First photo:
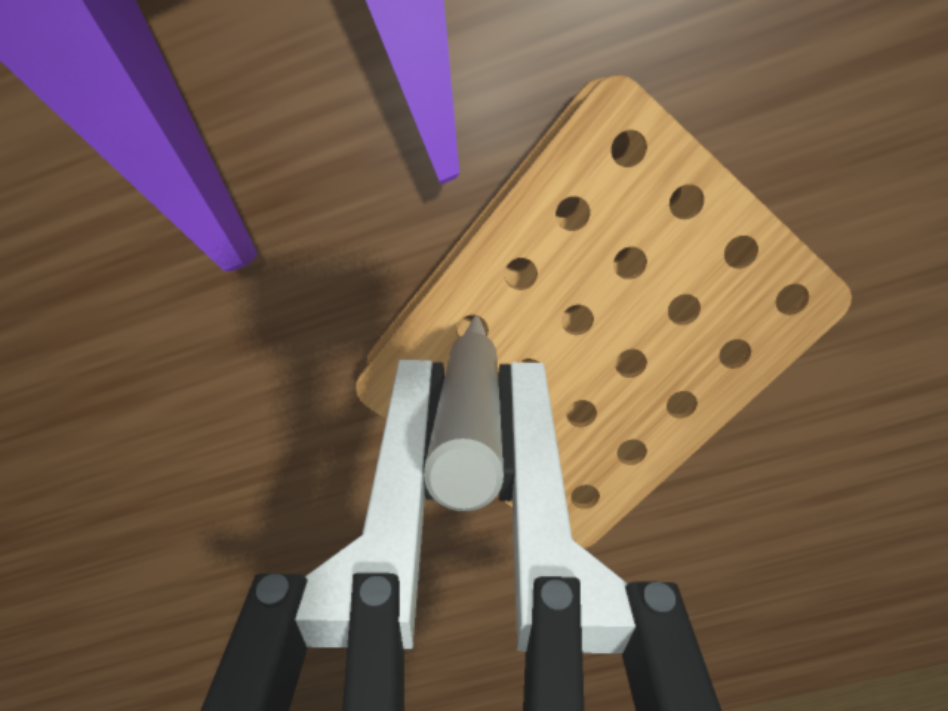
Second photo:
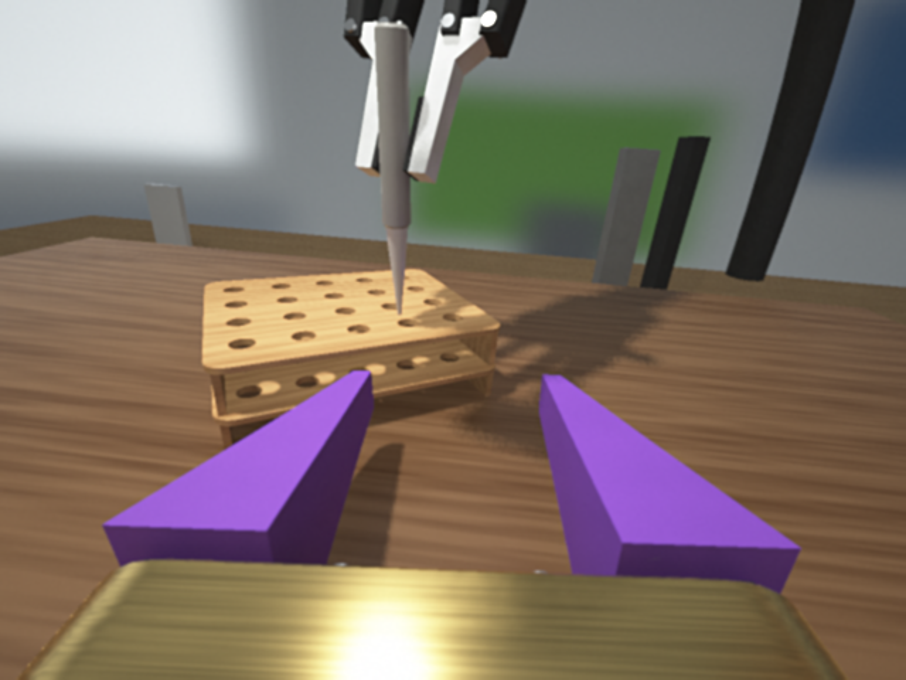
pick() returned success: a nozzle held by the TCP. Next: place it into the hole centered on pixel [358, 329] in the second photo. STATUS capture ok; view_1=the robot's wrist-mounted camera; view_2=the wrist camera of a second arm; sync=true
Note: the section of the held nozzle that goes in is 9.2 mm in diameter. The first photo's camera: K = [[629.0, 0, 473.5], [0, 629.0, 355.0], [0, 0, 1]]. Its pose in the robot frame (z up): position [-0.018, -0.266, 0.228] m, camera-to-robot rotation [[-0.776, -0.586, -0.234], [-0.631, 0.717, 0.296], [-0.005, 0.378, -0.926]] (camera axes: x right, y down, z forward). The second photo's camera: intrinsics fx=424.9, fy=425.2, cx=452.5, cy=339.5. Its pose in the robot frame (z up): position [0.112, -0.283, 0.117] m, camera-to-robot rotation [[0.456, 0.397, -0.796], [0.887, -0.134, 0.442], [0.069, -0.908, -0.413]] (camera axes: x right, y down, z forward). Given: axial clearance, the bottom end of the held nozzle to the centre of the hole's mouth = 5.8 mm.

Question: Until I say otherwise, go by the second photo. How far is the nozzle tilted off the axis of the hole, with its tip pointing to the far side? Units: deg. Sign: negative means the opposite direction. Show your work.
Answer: If it were straight, the nozzle would be seen about 69° from end-on
It's seen about 63° from end-on
Its tail end leans 69 - 63 = 6° to the near side, so its tip points to the far side
=> 6

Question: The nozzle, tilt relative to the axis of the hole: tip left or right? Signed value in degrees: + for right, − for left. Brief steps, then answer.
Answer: Tip at (399, 314)
50 mm back along its center line: (396, 201)
If it were straight, that would be at (401, 199)
The difference has a component of 5.9 px left
At about 2.53 px/mm, that's 5.9 / 2.53 = 2.3 mm
Its tail end leans asin(2.3 / 50) = 3° that way, so its tip points right
=> 3

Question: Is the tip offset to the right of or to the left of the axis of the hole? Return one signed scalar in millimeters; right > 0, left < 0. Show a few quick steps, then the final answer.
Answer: Tip at (399, 314), hole at (358, 329)
Gap along the axis ≈ 5.8 mm
Pushed straight in, it lands at (399, 326)
Its miss has a component of 40.6 px right
Scale that way ≈ 2.24 px/mm
Offset = 40.6 / 2.24 = 18.1 mm
=> 18.1
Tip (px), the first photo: (476, 318)
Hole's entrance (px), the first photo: (520, 274)
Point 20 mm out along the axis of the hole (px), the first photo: (525, 292)
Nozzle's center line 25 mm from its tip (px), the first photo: (474, 338)
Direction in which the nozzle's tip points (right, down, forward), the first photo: [0.02, -0.27, 0.96]
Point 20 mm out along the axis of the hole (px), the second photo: (357, 285)
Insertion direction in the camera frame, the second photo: [-0.07, 0.91, 0.41]
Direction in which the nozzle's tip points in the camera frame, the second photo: [-0.04, 0.86, 0.51]
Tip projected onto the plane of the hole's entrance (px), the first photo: (476, 312)

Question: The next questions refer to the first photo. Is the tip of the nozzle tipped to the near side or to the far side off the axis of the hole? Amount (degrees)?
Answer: 7° to the far side

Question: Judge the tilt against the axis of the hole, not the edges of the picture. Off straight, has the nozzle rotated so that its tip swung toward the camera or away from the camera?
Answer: Away from the camera

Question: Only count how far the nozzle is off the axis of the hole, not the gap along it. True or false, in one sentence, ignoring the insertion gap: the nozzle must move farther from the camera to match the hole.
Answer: False, it must not move farther from the camera.
